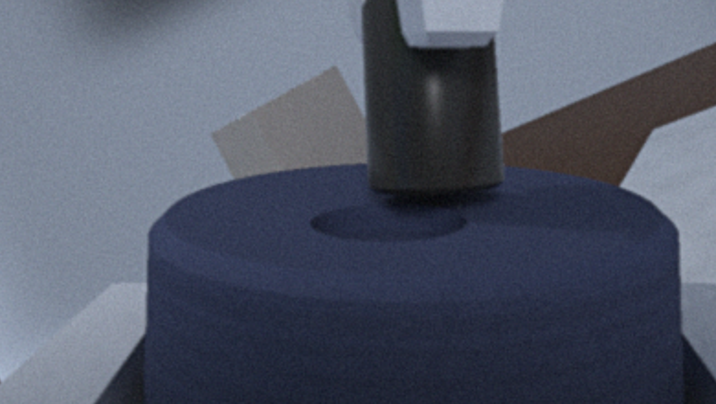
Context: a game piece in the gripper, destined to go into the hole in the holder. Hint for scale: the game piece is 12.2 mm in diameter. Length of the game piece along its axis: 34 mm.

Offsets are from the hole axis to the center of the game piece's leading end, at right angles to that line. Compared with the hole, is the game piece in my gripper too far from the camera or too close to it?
It's too far from the camera.

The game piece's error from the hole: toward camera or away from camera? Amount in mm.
Away from camera, 6.8 mm.

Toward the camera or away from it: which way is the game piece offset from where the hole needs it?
Away

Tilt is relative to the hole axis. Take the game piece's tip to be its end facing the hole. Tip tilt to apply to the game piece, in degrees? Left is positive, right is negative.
+3°

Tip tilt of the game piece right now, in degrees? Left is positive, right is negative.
-3°

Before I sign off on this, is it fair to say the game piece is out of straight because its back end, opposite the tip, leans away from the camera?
Yes

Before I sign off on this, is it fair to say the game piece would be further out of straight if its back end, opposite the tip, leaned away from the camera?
Yes

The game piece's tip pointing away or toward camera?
toward

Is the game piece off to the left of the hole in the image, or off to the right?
It's off to the right.

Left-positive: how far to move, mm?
4.0 mm
